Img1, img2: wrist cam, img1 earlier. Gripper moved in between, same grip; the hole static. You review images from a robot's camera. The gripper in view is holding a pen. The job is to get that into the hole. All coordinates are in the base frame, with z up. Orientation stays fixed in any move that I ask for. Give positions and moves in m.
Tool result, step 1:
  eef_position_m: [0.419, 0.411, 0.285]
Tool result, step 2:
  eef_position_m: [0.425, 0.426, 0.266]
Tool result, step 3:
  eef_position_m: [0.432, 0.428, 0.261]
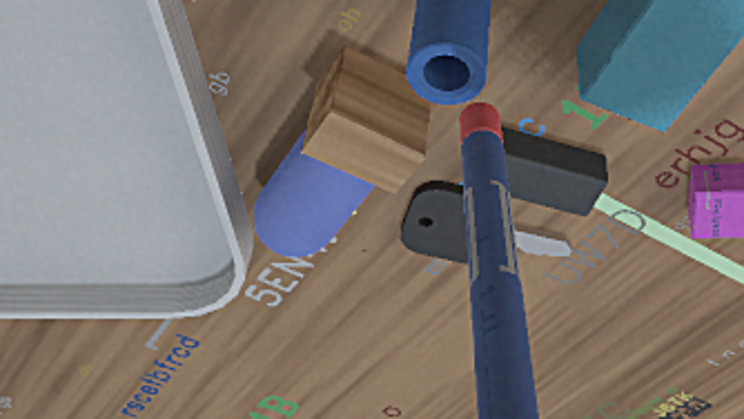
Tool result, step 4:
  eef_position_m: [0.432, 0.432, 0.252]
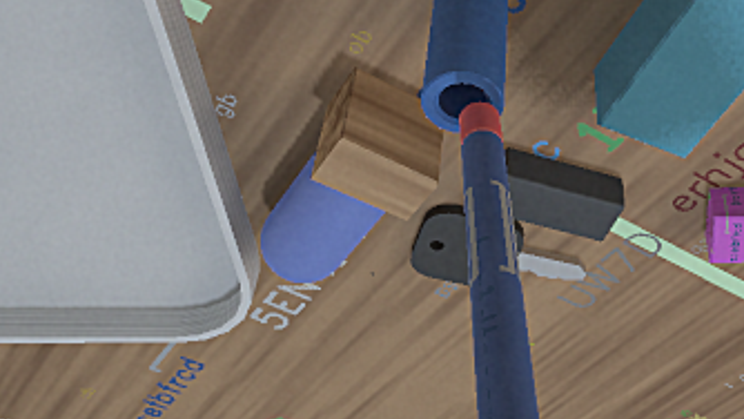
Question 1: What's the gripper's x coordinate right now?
0.432 m
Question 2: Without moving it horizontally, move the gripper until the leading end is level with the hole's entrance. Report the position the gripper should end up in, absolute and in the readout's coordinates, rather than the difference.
[0.432, 0.432, 0.251]
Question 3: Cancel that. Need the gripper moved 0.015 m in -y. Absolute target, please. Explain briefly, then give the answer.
Now at [0.432, 0.432, 0.252]
Move by [0.000, -0.015, 0.000]
x: 0.432 + 0.000 = 0.432
y: 0.432 - 0.015 = 0.417
z: 0.252 + 0.000 = 0.252
Final answer: [0.432, 0.417, 0.252]
